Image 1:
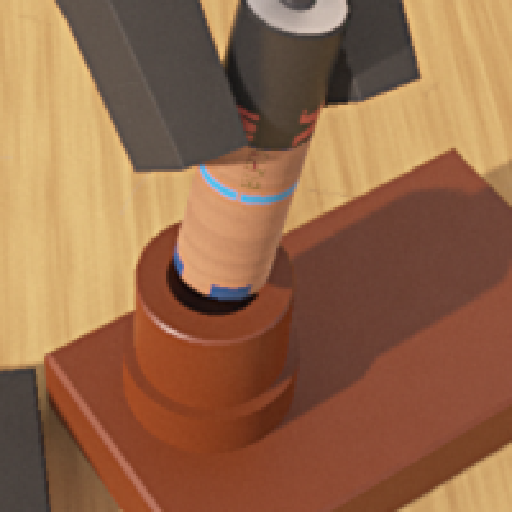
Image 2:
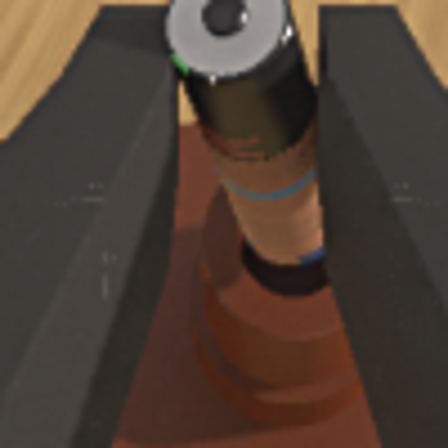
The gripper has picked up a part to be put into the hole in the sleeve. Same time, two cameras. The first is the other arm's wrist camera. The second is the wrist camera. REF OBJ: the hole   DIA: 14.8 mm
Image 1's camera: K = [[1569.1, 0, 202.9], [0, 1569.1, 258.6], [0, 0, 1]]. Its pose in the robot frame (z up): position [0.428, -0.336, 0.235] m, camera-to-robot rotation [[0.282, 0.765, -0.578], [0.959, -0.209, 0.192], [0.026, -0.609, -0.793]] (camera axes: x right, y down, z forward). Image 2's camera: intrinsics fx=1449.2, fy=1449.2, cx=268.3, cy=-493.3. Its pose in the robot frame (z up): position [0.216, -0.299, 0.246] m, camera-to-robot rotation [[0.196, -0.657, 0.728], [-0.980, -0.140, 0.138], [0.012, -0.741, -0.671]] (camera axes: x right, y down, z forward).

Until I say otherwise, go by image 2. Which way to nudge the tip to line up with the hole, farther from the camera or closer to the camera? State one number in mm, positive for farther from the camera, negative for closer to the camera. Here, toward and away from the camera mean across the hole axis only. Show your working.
Image 2: tip at [294, 208], hole at [293, 238]
Image 1: tip at [221, 263], hole at [215, 276]
Let g be the gap along the axis, d the offset away from image 2's camera, and s the offset to the right in image 2
s ≈ -0.1 mm
In image 2 it looks 3.5 mm out along the axis: 0.36 g + 0.93 d = 3.5
In image 1 it looks 2.0 mm out along the axis: 0.6 g - 0.72 d - 0.35 s = 2.0
Solving: g = 5.3 mm, d = 1.7 mm
Answer: -1.7
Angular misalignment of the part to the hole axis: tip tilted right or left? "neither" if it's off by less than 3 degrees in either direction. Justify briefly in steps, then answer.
Tip at [294, 208]
50 mm back along its center line: [226, 18]
If it were straight, that would be at [305, 15]
The difference has a component of 78.8 px left
At about 9.24 px/mm, that's 78.8 / 9.24 = 8.5 mm
Its back end leans asin(8.5 / 50) = 10° that way, so its tip points right
Answer: right
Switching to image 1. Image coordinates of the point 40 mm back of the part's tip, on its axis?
[279, 60]
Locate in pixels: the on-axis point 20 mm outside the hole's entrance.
[219, 191]
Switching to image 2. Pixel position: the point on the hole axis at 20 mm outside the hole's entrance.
[296, 173]
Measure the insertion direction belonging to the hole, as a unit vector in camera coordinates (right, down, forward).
[-0.01, 0.74, 0.67]
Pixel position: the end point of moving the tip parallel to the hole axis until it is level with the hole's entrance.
[293, 224]
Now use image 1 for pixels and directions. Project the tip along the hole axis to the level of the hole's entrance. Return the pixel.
[220, 284]
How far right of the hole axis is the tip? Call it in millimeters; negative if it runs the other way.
+0.9
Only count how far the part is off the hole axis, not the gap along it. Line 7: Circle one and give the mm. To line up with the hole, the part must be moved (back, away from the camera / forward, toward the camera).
Back, away from the camera, 1.5 mm
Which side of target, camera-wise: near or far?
Near.
